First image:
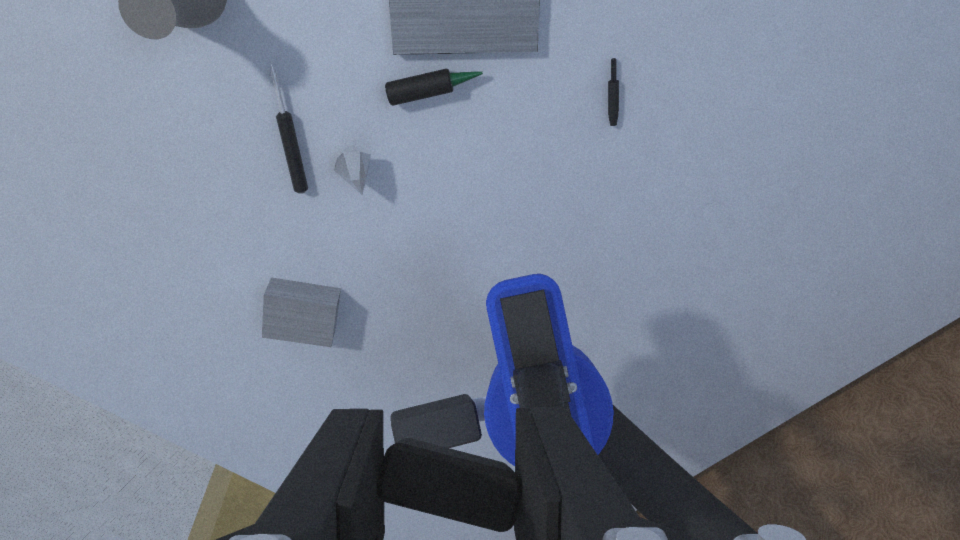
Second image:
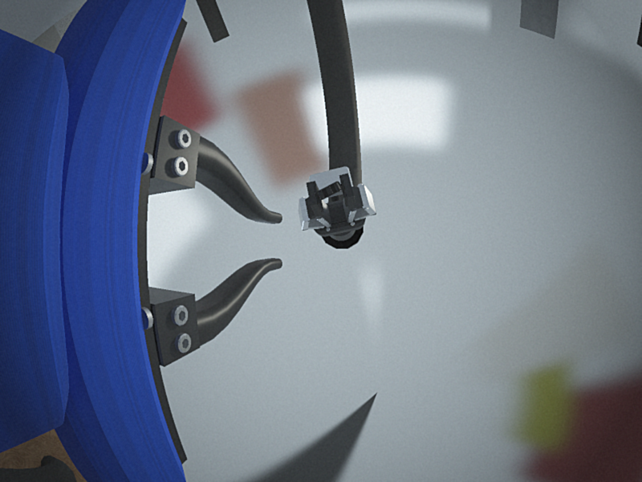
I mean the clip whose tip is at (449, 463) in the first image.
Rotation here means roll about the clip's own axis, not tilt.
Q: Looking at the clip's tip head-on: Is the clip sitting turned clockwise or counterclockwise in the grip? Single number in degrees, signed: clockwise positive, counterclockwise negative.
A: -15
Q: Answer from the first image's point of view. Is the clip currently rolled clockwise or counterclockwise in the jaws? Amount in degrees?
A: 15° clockwise
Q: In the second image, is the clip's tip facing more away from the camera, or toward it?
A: Toward
